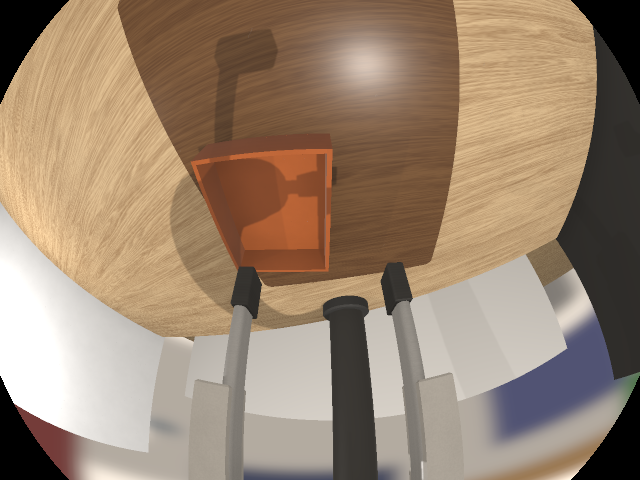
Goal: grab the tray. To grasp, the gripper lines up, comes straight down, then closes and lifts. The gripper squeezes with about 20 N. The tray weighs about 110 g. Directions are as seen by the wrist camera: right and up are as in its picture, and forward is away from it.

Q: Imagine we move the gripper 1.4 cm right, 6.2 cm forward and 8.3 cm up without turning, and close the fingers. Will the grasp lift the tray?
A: Yes.

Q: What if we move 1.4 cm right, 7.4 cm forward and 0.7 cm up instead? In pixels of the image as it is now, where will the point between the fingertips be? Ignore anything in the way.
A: [336, 253]

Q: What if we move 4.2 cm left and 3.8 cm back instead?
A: [217, 287]

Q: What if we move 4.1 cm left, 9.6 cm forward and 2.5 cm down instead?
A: [279, 283]

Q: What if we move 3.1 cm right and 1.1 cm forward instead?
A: [372, 271]

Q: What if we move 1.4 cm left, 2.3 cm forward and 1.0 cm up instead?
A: [299, 254]

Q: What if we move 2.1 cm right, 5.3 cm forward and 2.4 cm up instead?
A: [347, 233]

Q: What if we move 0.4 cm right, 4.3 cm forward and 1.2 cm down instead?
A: [325, 281]
